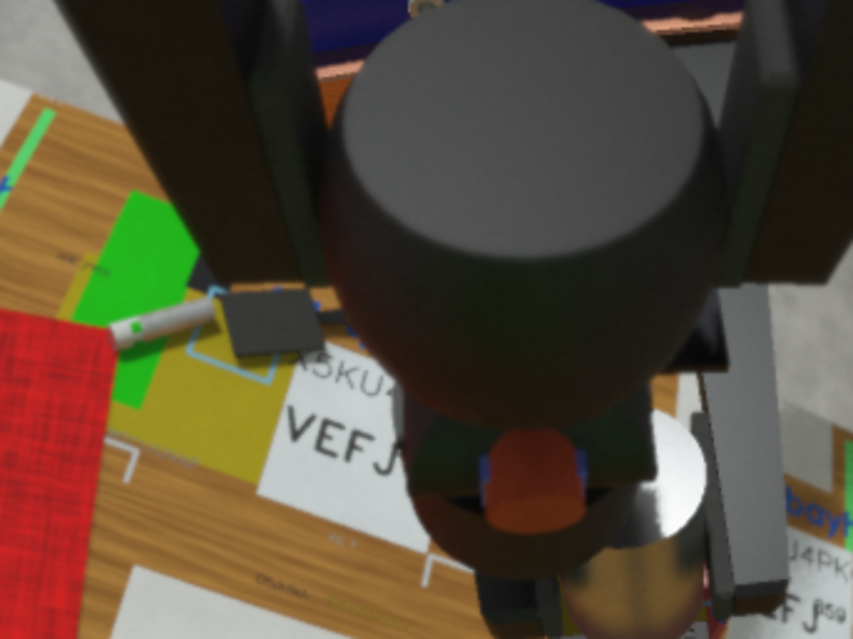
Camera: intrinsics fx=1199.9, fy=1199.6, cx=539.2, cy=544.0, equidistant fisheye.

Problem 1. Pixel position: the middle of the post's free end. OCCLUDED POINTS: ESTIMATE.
(621, 474)
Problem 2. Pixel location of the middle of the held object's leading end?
(522, 471)
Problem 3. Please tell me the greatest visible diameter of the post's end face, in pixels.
167
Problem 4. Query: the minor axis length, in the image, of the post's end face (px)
143
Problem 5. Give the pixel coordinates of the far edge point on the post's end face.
(607, 406)
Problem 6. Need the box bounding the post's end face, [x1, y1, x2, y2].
[538, 404, 705, 549]
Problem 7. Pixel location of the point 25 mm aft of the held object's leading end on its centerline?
(522, 335)
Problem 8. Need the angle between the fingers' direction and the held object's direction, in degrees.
0
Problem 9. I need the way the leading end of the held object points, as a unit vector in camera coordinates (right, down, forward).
[-0.01, 0.34, 0.94]
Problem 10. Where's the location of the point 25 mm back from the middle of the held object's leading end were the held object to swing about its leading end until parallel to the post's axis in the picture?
(479, 302)
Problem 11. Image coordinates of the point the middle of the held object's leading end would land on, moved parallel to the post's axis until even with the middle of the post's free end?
(528, 495)
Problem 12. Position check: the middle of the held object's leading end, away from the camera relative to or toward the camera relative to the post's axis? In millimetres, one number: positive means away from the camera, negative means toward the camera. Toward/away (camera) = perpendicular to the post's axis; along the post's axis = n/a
-0.5
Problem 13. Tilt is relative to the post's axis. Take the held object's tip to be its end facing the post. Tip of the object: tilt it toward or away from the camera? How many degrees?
Toward, 8°
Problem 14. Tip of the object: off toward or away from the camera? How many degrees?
Away, 8°
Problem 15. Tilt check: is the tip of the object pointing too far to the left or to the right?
left
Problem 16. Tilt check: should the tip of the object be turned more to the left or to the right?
right
